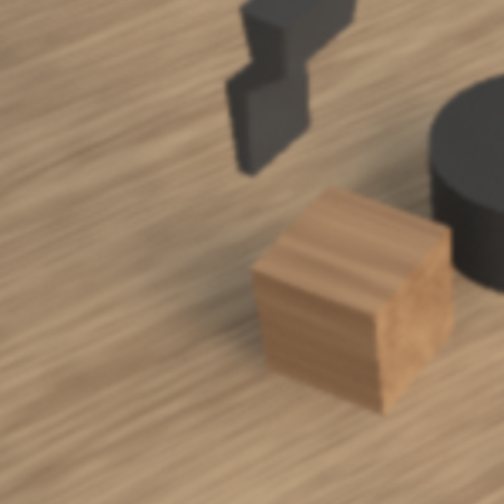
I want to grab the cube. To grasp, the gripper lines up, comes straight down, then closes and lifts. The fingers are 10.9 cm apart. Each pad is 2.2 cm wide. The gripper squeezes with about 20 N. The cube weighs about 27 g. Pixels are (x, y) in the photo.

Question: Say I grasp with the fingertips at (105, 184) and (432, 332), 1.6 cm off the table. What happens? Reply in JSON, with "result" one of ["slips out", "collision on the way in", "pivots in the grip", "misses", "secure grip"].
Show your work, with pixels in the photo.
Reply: Way in: clear.
The fingers overlap it by 2.0 cm from their tips.
Width at the pads: 3.5 cm
Once gripped, the pads press on it head-on.
Weight: about 27 g
Center of mass: (356, 299), 0.2 cm horizontally from the middle of where it's gripped
The pads can hold that.
Answer: {"result": "secure grip"}
